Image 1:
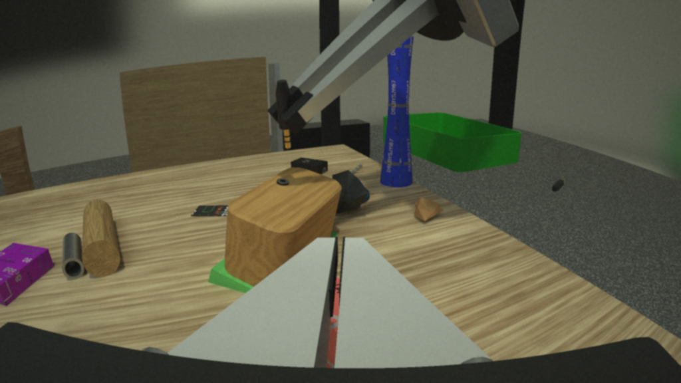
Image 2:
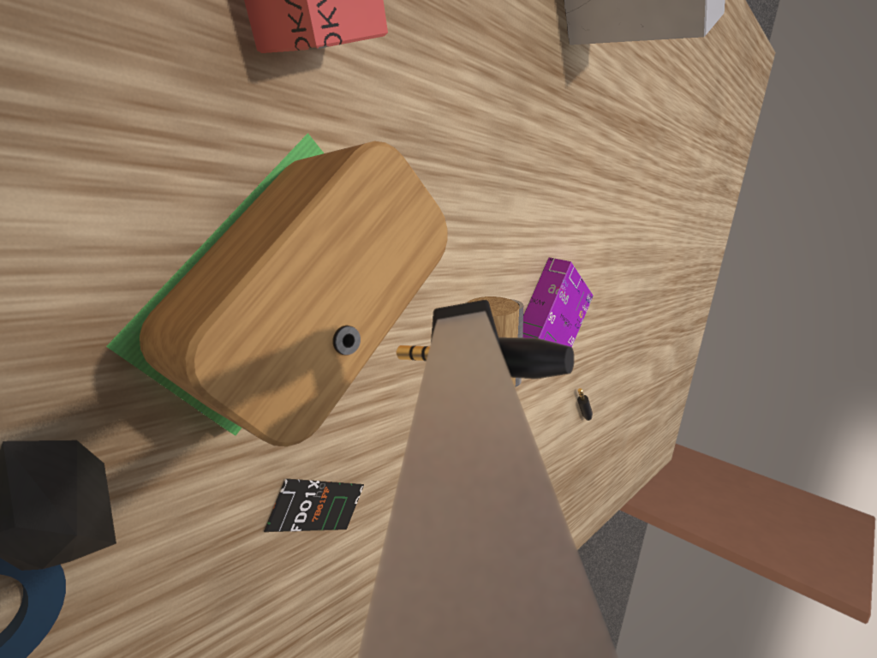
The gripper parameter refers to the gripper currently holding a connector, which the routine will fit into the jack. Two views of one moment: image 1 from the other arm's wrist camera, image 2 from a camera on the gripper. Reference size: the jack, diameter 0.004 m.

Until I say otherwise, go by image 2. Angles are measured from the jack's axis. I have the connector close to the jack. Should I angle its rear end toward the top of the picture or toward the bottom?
Bottom
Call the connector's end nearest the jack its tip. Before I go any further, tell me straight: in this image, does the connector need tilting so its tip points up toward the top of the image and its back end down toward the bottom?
Yes
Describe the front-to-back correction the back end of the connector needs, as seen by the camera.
Leaning toward the camera
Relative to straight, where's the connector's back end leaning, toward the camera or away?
It's leaning away from the camera.
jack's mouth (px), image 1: (282, 180)
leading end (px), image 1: (288, 147)
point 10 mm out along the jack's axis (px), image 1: (285, 166)
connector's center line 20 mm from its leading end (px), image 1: (285, 117)
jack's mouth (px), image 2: (348, 340)
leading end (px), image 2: (399, 352)
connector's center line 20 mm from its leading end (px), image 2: (471, 355)
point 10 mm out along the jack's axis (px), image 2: (369, 345)
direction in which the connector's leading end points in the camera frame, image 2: [-0.84, -0.01, 0.54]
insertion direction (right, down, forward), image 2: [-0.66, -0.11, 0.74]
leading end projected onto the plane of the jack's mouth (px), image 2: (348, 340)
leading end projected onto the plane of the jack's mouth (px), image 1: (282, 180)
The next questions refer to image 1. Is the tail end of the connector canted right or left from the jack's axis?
left
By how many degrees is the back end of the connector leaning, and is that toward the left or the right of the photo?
13.7°, toward the left.
